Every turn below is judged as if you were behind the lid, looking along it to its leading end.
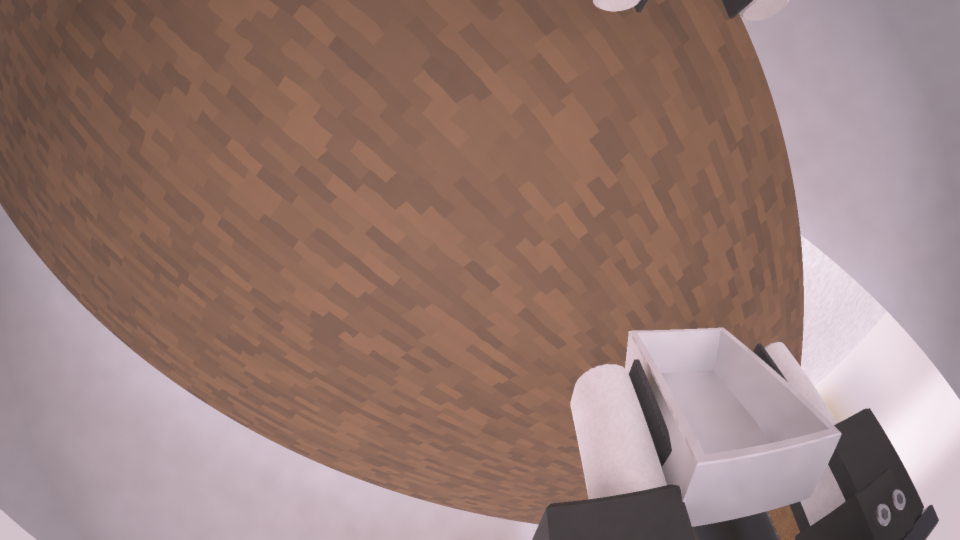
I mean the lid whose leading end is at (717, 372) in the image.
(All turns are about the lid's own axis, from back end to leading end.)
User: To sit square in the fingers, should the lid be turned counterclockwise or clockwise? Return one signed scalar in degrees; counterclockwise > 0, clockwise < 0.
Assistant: -11
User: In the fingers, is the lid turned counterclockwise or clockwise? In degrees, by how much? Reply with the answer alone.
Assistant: Counterclockwise, 11°
